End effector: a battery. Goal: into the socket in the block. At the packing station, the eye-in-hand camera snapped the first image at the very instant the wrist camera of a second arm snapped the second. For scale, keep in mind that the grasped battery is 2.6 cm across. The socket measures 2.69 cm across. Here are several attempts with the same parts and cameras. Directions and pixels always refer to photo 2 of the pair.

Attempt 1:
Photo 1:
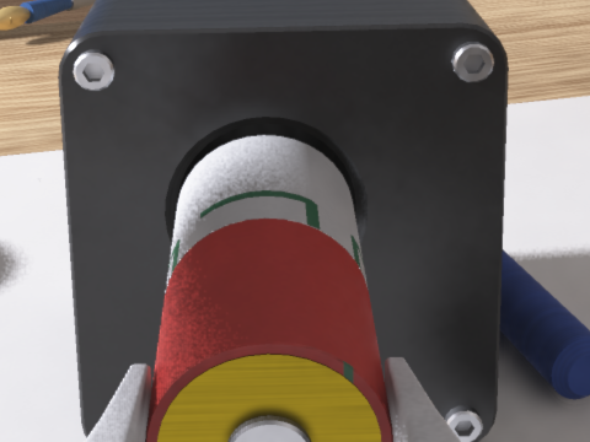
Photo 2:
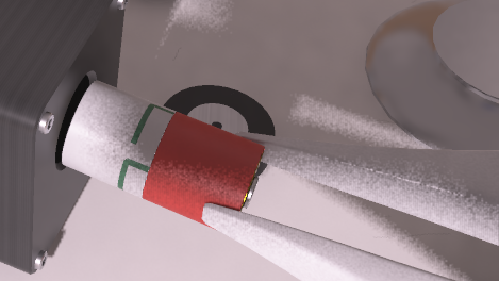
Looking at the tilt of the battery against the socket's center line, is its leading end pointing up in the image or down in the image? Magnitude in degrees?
Up, 3°
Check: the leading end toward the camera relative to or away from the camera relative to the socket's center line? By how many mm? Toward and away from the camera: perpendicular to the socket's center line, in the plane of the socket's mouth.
Toward, 0.3 mm
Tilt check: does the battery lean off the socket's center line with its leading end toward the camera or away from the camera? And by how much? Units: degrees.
Toward, 3°
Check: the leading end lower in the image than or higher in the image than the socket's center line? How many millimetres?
0.0 mm

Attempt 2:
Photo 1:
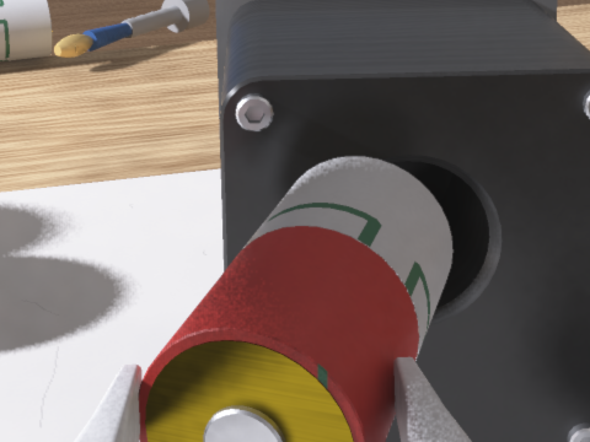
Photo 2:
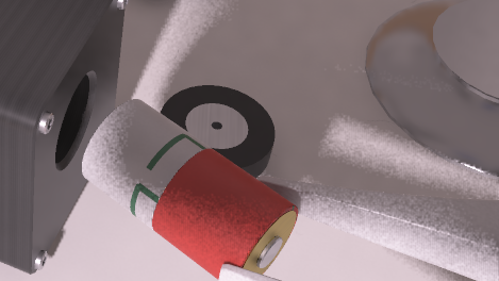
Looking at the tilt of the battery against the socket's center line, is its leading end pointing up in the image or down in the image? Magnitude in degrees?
Up, 15°
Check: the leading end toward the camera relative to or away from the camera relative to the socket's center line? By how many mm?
Toward, 11.2 mm
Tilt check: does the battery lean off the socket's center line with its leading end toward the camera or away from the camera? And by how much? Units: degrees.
Away, 13°
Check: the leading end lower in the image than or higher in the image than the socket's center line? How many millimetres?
Lower, 1.3 mm

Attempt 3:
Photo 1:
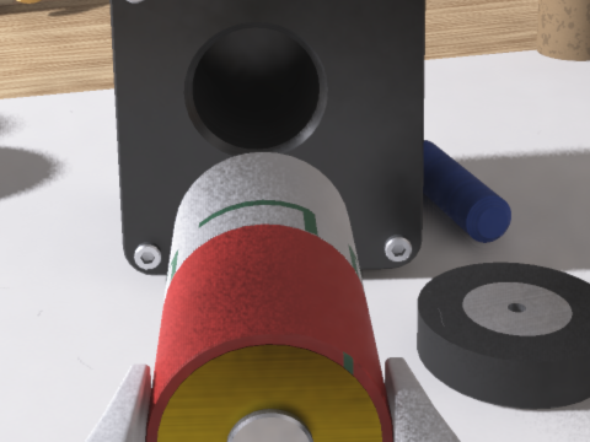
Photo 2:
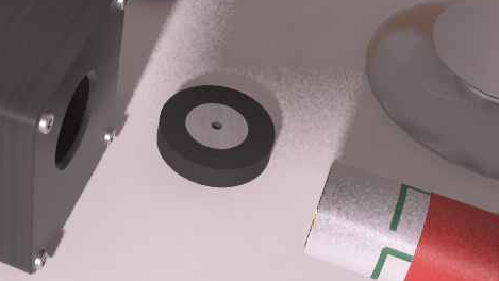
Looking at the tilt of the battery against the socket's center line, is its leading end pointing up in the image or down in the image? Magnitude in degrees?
0°
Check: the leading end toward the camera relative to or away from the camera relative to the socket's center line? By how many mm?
Toward, 0.1 mm
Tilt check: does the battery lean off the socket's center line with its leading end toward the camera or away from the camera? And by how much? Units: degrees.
0°
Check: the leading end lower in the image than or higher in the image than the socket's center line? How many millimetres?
Higher, 0.3 mm

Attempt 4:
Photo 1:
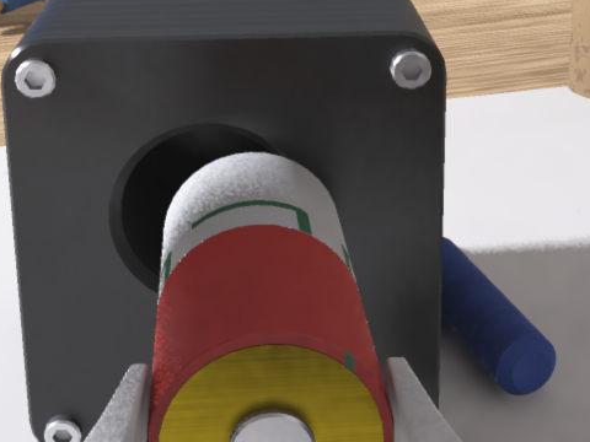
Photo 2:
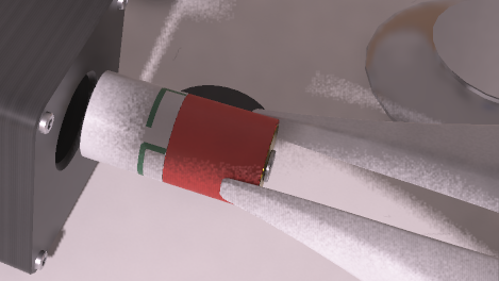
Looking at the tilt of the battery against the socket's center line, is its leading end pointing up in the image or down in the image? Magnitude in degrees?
Down, 2°
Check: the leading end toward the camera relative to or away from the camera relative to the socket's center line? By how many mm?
Away, 5.3 mm
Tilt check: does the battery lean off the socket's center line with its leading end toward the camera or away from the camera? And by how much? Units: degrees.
Toward, 1°
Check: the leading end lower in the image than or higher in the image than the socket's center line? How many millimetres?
Higher, 3.9 mm
